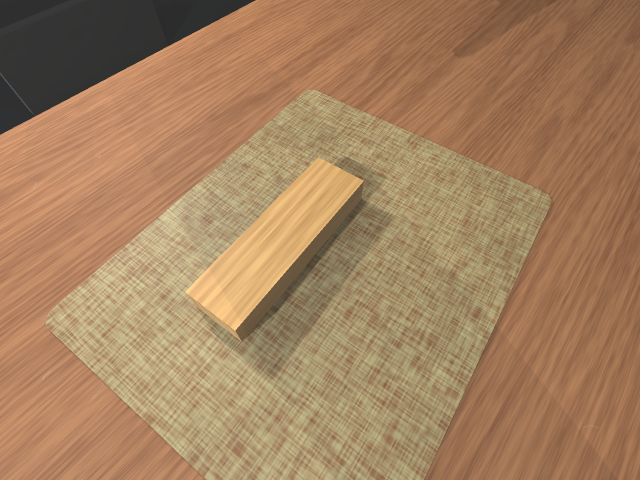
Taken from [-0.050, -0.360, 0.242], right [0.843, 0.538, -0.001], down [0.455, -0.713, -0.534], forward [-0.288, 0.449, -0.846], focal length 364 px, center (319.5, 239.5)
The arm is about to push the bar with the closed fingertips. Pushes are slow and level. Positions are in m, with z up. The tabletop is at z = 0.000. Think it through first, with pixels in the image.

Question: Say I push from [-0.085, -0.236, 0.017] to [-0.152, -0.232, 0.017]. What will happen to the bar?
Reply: Center of mass: [284, 239]
Path: [373, 262] to [296, 216]
Looking along the push, its line passes 0.019 m right of the center of mass.
Pushing on the right turns it counterclockwise.
Answer: It slides, and turns counterclockwise by about 25° (seen from above).
